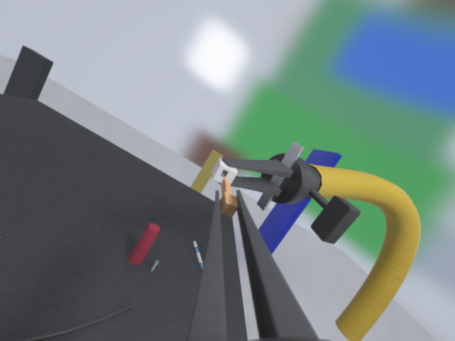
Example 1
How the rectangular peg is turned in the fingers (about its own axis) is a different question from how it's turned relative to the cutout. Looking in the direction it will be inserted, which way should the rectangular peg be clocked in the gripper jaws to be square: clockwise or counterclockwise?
Counterclockwise

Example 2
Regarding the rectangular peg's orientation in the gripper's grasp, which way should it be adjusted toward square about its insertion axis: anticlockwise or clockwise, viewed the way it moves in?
Anticlockwise
